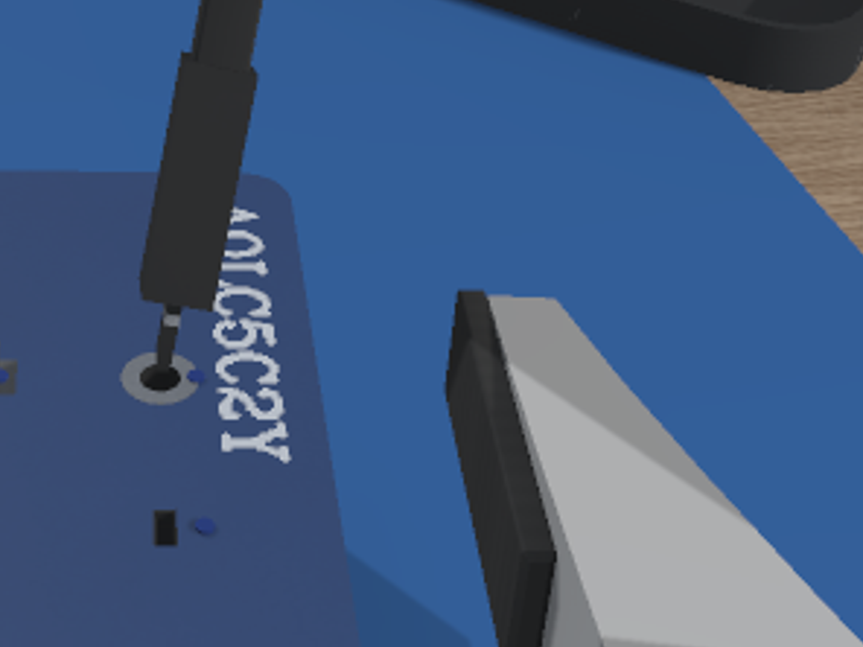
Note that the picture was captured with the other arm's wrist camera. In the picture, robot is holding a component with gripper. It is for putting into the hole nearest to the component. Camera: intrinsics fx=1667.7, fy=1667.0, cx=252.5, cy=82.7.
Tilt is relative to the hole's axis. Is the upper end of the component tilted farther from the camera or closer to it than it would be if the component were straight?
farther

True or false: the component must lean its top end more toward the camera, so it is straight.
True

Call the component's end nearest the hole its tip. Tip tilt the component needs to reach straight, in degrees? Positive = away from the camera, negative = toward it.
+24°

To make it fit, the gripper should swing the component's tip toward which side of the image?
Right

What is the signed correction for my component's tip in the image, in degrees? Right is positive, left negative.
8°

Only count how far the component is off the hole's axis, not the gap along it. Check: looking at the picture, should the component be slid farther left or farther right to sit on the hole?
Farther right

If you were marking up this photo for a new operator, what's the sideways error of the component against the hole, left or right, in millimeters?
Left, 1 mm

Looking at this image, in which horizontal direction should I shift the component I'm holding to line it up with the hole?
To the right.
